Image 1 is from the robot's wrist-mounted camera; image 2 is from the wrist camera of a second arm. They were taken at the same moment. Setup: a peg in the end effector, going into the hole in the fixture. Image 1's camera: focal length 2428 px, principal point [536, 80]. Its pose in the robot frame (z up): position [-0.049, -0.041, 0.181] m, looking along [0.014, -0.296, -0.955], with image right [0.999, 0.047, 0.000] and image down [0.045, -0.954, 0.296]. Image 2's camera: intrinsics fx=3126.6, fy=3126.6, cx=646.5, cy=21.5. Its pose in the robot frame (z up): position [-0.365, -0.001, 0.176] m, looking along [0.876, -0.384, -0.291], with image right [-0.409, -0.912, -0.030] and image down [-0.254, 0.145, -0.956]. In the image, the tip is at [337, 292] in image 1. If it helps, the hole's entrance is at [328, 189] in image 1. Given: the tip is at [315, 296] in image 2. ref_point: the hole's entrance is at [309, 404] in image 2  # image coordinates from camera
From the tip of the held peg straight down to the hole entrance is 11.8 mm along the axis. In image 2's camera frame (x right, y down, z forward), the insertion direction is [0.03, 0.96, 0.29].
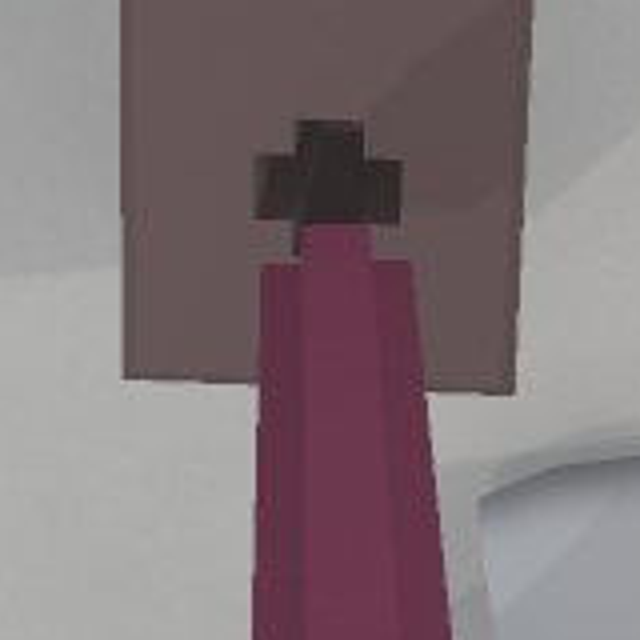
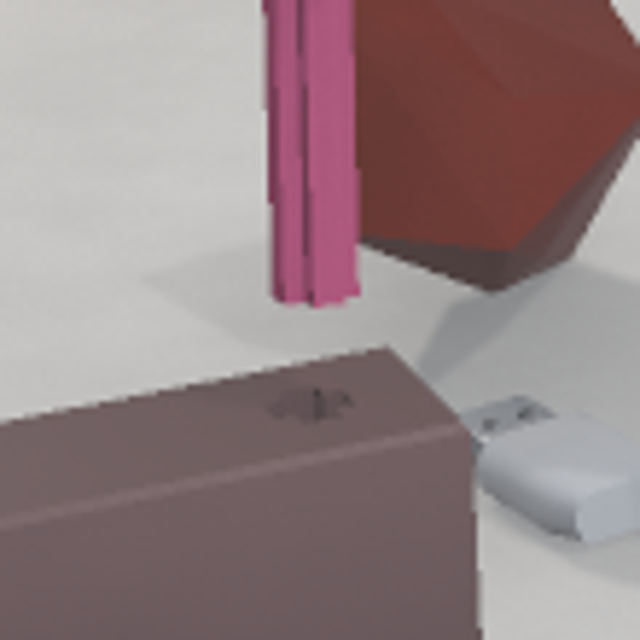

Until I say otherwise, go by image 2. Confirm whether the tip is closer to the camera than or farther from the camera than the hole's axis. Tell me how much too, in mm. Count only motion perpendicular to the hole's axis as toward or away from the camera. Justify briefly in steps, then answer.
Image 2: tip at [315, 296], hole at [309, 404]
Image 1: tip at [337, 292], hole at [328, 189]
Let g be the gap along the axis, d the offset away from image 2's camera, and s the offset to the right in image 2
s ≈ 1.5 mm
In image 2 it looks 11.6 mm out along the axis: 0.92 g + 0.4 d = 11.6
In image 1 it looks 1.9 mm across the axis (right is positive): 1.0 d - 0.09 s = 1.9
Solving: g = 11.7 mm, d = 2.0 mm
=> farther, 2.0 mm

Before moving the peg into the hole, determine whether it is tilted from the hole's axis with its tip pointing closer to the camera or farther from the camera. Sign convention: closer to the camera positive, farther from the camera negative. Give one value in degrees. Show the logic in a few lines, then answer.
Tip at [315, 296]
30 mm back along its center line: [308, 27]
If it were straight, that would be at [298, 34]
The difference has a component of 9.0 px farther from the camera
At about 2.7 px/mm, that's 9.0 / 2.7 = 3.3 mm
Its rear end leans asin(3.3 / 30) = 6° that way, so its tip points closer to the camera
=> 6

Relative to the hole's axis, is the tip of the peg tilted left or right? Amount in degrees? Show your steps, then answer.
Tip at [315, 296]
30 mm back along its center line: [308, 27]
If it were straight, that would be at [298, 34]
The difference has a component of 10.0 px right
At about 9.38 px/mm, that's 10.0 / 9.38 = 1.1 mm
Its rear end leans asin(1.1 / 30) = 2° that way, so its tip points left
=> left, 2 degrees

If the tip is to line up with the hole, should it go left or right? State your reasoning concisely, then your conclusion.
Tip at [315, 296], hole at [309, 404]
Gap along the axis ≈ 11.8 mm
Pushed straight in, it lands at [322, 395]
Its miss has a component of 13.7 px right
Scale that way ≈ 9.13 px/mm
Offset = 13.7 / 9.13 = 1.5 mm
=> left
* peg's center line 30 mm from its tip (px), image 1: [348, 575]
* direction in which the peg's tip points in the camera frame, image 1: [-0.09, -0.36, 0.93]
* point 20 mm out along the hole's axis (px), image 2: [297, 233]
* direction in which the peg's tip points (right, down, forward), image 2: [0.01, 0.98, 0.18]
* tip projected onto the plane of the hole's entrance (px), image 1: [352, 221]

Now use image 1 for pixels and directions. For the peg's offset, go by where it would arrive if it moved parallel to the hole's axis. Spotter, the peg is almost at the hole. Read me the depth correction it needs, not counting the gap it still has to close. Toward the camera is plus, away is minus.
+1.7 mm

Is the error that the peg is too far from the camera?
Yes

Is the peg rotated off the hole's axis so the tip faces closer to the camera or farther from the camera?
closer
